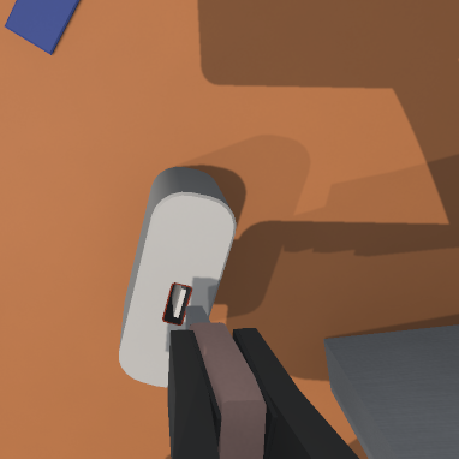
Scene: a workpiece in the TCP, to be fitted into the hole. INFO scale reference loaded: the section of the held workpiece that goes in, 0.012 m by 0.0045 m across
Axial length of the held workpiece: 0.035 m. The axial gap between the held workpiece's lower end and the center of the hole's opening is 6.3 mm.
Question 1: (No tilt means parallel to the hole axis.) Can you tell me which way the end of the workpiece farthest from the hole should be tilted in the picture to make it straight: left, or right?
Left
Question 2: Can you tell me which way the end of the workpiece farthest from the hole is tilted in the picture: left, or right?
Right
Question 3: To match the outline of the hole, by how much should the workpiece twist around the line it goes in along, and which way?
Clockwise, 13°.
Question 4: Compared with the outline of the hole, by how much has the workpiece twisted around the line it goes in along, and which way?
Anticlockwise, 13°.
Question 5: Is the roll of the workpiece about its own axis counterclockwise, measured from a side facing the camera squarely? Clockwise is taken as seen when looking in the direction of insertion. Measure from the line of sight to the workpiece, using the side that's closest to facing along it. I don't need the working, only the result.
No
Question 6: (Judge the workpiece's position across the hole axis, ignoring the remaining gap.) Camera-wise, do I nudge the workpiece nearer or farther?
nearer
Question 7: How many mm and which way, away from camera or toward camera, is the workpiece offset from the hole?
2.6 mm away from the camera.
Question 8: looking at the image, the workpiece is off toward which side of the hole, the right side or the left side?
the right side
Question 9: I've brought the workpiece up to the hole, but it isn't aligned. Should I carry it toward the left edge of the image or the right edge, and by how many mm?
The left edge, 3.8 mm
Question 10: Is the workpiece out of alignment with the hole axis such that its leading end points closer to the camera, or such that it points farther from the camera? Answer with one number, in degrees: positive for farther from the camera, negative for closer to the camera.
2
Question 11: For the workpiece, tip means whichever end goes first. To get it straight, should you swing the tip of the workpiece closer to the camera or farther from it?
closer
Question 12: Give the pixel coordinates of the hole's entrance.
(177, 304)
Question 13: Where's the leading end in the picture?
(193, 325)
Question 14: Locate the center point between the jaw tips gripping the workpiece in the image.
(209, 364)
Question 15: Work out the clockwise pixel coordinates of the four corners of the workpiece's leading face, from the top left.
(185, 305), (202, 305), (201, 344), (185, 345)
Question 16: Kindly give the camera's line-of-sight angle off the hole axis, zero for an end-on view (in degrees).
34°
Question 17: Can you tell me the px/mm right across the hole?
3.5
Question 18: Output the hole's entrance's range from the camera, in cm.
12.2 cm
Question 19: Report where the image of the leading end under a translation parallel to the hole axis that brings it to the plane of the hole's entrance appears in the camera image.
(191, 311)
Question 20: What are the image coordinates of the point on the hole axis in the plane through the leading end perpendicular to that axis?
(178, 317)
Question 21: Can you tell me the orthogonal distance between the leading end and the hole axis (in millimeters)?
4.6 mm
